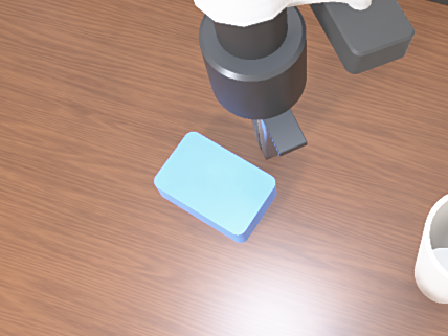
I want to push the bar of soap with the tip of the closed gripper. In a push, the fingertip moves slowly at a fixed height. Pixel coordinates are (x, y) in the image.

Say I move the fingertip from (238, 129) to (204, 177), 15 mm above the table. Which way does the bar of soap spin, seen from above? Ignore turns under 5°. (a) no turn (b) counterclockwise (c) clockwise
b

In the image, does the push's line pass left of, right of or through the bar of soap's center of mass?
Left of it

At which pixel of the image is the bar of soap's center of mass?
(216, 186)

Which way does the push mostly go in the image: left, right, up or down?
down
